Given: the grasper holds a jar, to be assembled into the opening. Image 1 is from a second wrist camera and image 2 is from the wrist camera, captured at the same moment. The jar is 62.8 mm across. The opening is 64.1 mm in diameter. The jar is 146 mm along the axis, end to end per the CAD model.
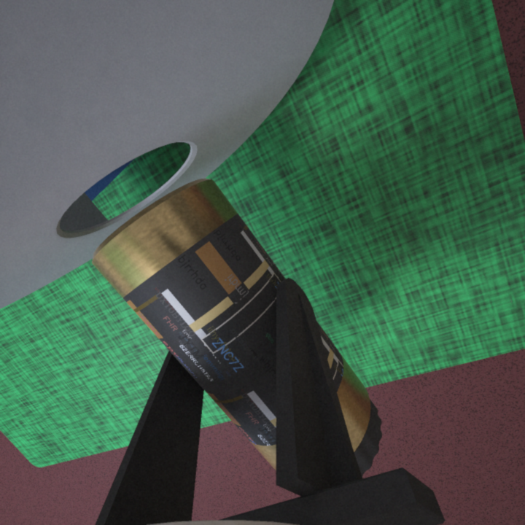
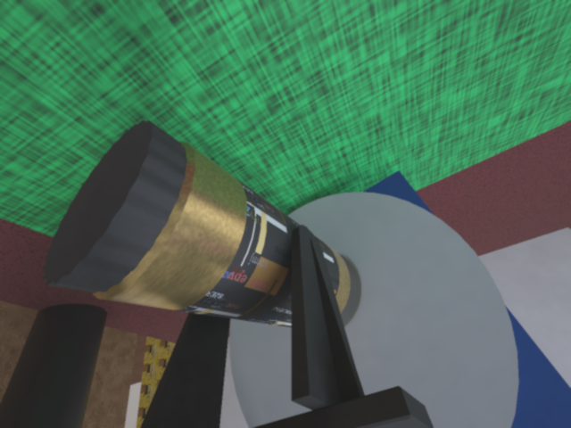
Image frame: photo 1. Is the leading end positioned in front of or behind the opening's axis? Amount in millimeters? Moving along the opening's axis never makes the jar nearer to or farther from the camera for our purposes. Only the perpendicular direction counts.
in front, 0.1 mm
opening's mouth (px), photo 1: (134, 191)
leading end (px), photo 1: (154, 218)
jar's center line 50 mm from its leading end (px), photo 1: (223, 303)
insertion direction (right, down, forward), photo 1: [-0.59, -0.79, -0.19]
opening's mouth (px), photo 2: (319, 288)
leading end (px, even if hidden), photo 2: (311, 284)
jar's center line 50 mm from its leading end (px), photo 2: (271, 267)
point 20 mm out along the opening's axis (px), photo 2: (306, 282)
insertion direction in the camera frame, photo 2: [0.57, 0.41, 0.71]
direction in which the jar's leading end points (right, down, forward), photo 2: [0.56, 0.41, 0.71]
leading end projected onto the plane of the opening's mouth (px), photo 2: (319, 288)
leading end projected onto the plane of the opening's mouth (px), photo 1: (133, 192)
